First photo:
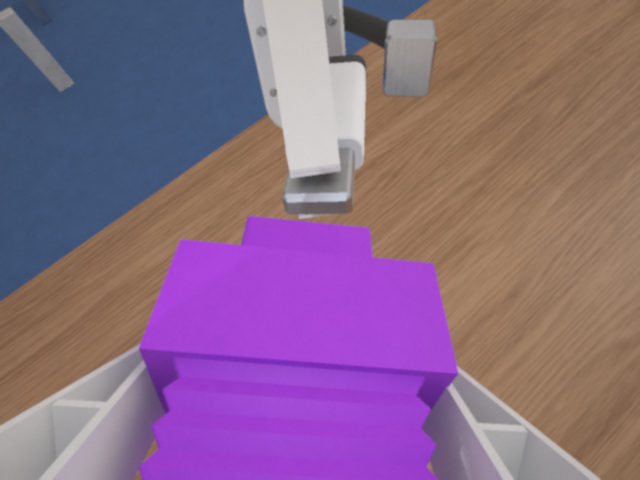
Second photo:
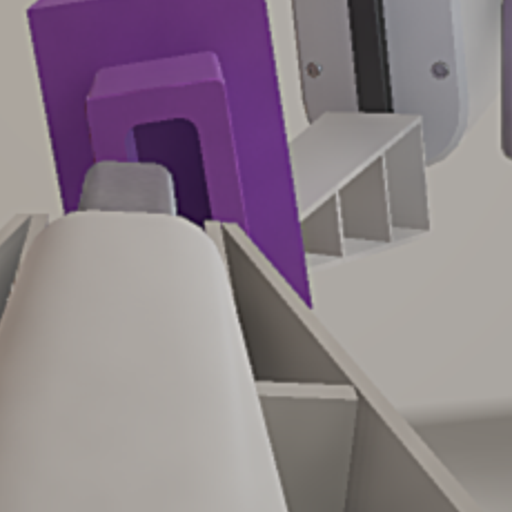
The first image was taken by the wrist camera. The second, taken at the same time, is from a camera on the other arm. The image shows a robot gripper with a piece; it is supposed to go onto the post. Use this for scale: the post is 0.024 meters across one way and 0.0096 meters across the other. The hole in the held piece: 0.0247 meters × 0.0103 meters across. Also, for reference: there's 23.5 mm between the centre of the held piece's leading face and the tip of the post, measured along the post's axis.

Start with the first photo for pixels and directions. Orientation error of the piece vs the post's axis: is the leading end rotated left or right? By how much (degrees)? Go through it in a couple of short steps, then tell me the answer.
Leading end at (306, 246)
50 mm back along its center line: (294, 423)
If it were straight, that would be at (279, 425)
The difference has a component of 14.4 px right
At about 4.9 px/mm, that's 14.4 / 4.9 = 2.9 mm
Its tail end leans asin(2.9 / 50) = 3° that way, so its leading end points left
So: Left, 3°
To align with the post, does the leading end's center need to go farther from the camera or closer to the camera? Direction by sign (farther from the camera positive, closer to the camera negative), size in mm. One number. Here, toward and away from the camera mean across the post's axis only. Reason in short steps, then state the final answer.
The first photo: leading end at (306, 246), post at (317, 208)
The second photo: leading end at (173, 206), post at (124, 262)
Let g be the gap along the axis, d the offset away from the first photo's camera, and s the offset to the right in the first photo
s ≈ -1.6 mm
In the first photo it looks 11.3 mm out along the axis: 0.68 g + 0.74 d + 0.01 s = 11.3
In the second photo it looks 6.4 mm across the axis (right is positive): -0.97 d - 0.23 s = 6.4
Solving: g = 23.4 mm, d = -6.2 mm
So: 6.2
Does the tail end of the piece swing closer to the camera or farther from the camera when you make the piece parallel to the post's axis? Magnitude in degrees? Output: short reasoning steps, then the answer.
If it were straight, the piece would be seen about 48° from end-on
It's seen about 46° from end-on
Its tail end leans 48 - 46 = 2° closer to the camera, so its leading end points farther from the camera
So: Farther, 2°
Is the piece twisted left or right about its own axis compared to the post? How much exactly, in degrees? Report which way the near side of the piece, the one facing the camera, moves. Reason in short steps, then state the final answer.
Across its leading end, its midline runs from (247, 240) to (364, 251)
Matched to the post, that would run from (249, 249) to (365, 242)
So it's rolled about 12° right
So: Right, 12°
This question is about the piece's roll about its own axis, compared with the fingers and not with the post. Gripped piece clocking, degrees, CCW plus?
-2°
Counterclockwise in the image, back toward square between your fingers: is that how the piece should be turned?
Yes
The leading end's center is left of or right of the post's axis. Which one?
Left
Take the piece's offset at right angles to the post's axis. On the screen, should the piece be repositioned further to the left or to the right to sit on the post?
It should be repositioned further to the right.
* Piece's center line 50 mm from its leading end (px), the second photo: (171, 114)
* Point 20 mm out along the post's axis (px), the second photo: (127, 210)
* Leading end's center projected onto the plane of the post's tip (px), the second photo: (180, 266)
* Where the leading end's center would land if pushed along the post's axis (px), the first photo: (314, 193)
